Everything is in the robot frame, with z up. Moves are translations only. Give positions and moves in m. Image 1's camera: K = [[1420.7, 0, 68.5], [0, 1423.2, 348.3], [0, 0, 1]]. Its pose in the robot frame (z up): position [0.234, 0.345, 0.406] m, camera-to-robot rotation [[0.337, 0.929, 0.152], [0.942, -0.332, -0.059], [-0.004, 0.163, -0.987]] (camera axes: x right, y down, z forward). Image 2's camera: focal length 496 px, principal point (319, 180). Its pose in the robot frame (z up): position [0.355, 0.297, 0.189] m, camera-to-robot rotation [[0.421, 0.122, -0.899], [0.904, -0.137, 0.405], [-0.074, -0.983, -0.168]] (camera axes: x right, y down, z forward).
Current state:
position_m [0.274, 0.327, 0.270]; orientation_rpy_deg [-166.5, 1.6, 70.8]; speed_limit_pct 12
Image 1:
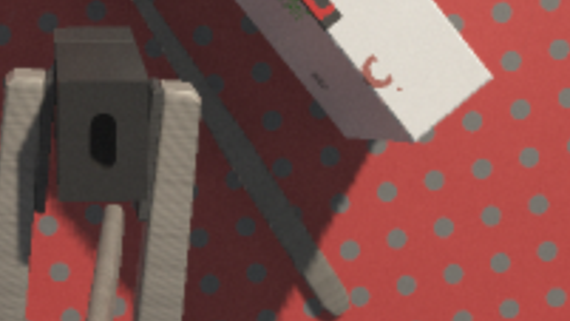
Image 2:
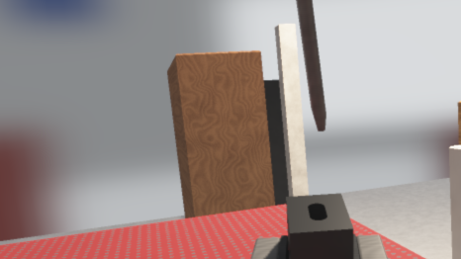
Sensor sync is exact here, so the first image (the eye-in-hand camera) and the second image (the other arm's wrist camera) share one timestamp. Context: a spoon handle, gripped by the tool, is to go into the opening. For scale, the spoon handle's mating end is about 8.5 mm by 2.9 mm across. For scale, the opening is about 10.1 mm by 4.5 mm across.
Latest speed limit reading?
12%
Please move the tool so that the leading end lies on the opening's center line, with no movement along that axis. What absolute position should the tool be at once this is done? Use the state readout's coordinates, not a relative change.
[0.268, 0.328, 0.271]
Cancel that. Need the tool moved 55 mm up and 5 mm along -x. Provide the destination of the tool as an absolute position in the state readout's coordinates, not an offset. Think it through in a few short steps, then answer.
Now at [0.274, 0.327, 0.270]
Move by [-0.005, 0.000, 0.055]
x: 0.274 - 0.005 = 0.269
y: 0.327 + 0.000 = 0.327
z: 0.270 + 0.055 = 0.325
Answer: [0.269, 0.327, 0.325]
